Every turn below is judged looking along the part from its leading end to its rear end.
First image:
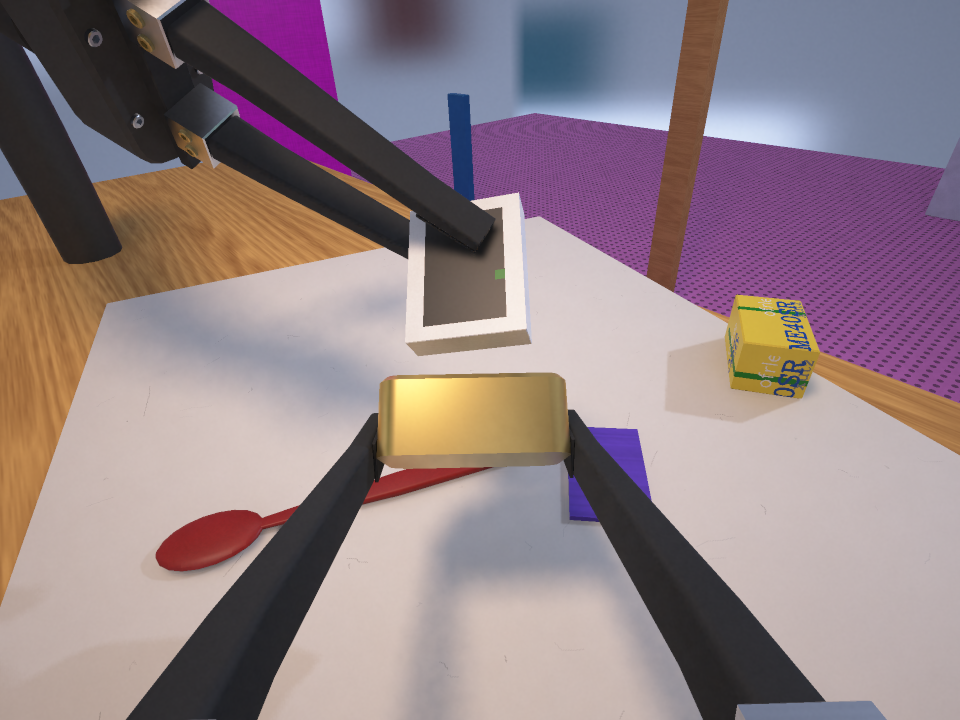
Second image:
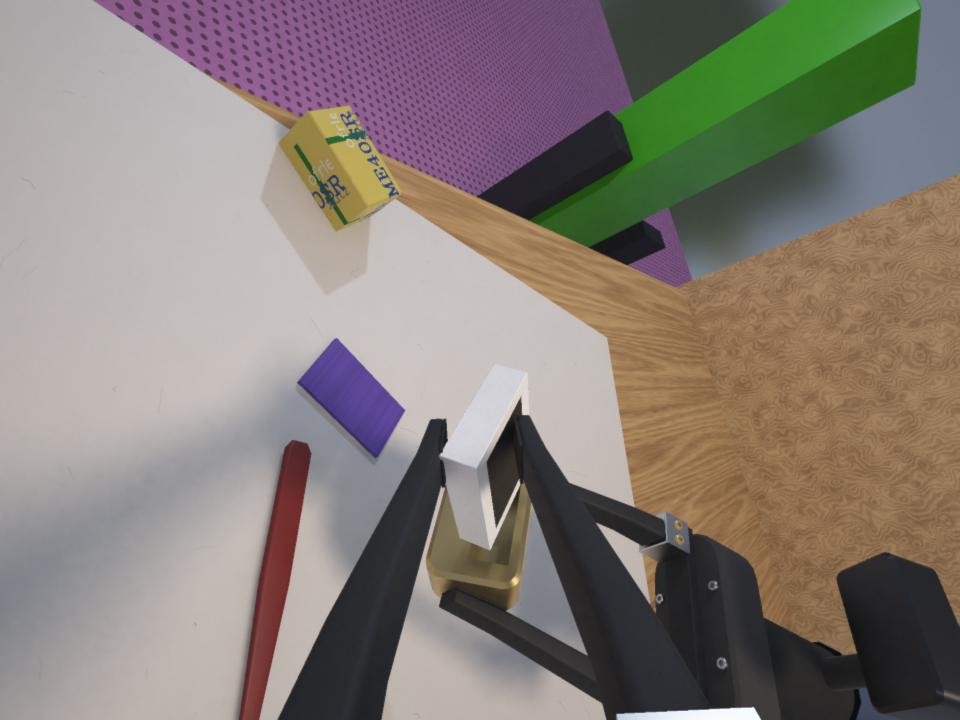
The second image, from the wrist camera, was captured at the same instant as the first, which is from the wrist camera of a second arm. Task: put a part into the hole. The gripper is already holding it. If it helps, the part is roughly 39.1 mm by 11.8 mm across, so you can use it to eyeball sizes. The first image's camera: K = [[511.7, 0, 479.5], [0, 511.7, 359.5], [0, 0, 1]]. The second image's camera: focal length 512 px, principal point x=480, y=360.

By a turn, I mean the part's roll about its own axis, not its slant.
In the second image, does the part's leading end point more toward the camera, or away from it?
away
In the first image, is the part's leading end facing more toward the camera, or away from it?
toward
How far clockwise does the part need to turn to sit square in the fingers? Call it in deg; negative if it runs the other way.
+27.0
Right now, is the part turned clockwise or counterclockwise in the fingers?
counterclockwise
